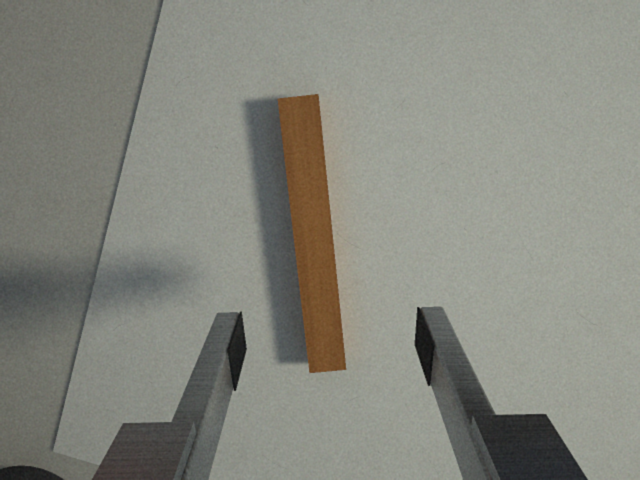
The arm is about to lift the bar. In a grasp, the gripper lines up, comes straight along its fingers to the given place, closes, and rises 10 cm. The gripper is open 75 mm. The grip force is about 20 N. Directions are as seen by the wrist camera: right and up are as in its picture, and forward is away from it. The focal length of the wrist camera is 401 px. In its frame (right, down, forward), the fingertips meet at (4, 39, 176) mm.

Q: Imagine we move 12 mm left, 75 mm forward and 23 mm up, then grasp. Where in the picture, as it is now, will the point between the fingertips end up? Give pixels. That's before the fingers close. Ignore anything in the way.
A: (307, 265)

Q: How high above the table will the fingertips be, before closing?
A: 8 mm

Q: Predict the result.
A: It's held firmly, and lifts cleanly.

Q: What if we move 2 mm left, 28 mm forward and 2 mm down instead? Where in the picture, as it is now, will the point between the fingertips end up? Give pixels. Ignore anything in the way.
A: (324, 321)

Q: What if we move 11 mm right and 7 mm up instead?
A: (354, 312)
